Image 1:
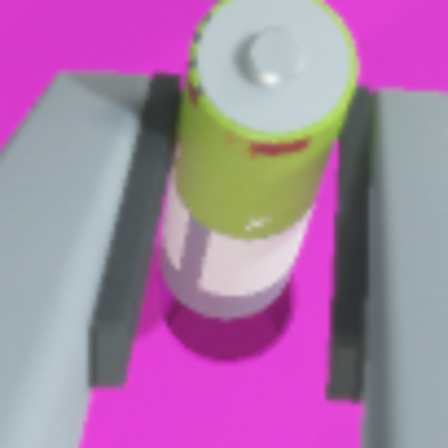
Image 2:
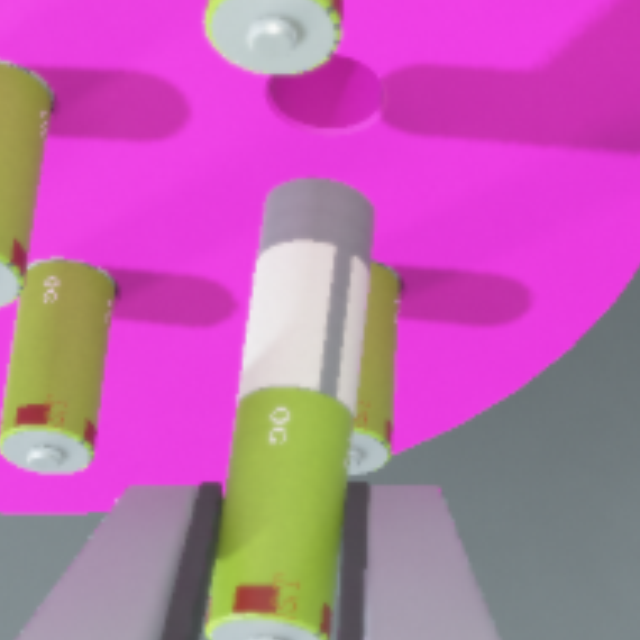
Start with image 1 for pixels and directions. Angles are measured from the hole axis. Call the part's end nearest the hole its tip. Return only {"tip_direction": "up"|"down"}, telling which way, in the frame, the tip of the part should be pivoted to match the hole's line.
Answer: {"tip_direction": "up"}

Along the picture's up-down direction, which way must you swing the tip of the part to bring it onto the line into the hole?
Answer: Upward

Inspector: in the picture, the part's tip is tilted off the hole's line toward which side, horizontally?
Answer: Left

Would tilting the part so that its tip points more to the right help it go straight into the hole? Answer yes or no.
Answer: yes

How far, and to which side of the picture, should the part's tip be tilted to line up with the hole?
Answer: 3.0° to the right
